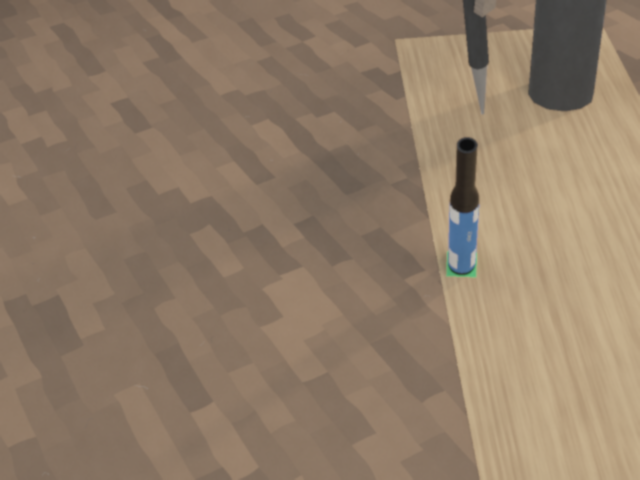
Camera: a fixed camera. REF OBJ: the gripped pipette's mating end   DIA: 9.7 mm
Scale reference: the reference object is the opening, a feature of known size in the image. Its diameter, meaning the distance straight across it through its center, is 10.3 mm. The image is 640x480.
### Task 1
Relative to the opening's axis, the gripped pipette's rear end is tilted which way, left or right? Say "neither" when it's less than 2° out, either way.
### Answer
Left

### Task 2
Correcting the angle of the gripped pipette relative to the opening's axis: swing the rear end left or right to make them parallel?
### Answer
Right

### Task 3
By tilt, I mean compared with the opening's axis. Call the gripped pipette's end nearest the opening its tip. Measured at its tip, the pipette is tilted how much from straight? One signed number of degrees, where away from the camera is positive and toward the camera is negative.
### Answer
-5°

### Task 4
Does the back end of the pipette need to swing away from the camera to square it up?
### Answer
No

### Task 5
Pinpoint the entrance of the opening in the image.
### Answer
[467, 144]

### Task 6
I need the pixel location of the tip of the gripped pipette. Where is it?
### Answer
[482, 113]

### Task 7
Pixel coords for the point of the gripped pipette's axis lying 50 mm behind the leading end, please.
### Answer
[477, 47]

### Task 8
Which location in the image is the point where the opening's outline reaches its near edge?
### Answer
[466, 151]

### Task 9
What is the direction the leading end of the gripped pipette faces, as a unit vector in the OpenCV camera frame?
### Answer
[0.18, 0.64, 0.75]

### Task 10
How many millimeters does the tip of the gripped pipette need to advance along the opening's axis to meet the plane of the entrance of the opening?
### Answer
30.6 mm

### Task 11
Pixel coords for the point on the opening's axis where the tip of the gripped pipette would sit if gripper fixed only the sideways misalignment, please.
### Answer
[468, 111]

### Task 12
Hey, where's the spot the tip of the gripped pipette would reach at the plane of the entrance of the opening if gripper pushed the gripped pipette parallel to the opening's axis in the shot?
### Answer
[480, 146]

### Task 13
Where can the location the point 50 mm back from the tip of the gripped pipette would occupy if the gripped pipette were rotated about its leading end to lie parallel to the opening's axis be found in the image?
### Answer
[486, 52]
